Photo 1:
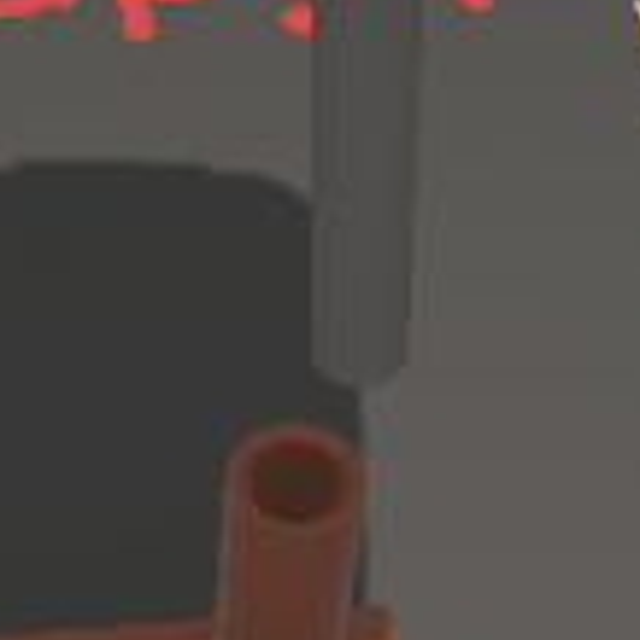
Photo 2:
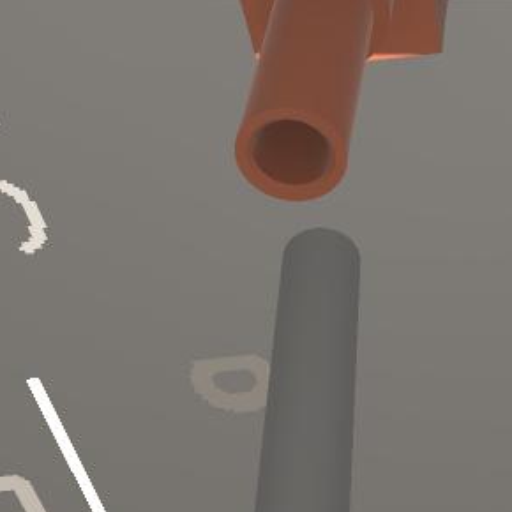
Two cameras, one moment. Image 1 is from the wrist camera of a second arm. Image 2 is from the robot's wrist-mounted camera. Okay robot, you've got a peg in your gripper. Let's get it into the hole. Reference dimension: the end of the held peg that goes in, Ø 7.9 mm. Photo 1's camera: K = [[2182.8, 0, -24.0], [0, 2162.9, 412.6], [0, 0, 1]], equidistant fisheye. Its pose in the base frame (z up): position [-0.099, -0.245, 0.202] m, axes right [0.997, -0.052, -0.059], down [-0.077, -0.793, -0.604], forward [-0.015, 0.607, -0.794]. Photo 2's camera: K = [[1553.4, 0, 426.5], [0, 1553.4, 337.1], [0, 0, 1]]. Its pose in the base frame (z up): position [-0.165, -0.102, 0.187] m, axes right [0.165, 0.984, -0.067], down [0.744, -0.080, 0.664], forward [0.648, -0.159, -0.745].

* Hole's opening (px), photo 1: x=296, y=478
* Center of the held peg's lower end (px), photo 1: x=359, y=351
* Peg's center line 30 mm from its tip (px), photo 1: x=365, y=63
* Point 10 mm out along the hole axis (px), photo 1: x=303, y=406
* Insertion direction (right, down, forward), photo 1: [0.06, 0.60, 0.79]
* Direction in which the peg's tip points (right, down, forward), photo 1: [0.11, 0.66, 0.74]
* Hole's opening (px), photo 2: x=290, y=155
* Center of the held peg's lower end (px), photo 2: x=321, y=260
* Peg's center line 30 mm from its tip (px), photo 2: x=306, y=463
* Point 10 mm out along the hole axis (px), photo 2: x=277, y=213
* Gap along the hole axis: 12 mm
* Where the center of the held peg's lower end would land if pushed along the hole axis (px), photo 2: x=334, y=190
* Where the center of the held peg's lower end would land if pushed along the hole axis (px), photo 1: x=347, y=439
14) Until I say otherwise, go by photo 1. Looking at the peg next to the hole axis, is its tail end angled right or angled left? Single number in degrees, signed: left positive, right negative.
4
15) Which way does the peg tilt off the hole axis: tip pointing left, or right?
Right
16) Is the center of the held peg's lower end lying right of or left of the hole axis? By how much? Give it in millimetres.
Right, 4 mm
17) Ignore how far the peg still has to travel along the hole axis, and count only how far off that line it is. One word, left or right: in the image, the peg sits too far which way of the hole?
right
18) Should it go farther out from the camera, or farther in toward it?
Farther in toward the camera, 5 mm.
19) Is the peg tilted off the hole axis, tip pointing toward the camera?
Yes
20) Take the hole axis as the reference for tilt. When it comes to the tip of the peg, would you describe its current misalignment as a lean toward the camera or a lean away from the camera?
Toward
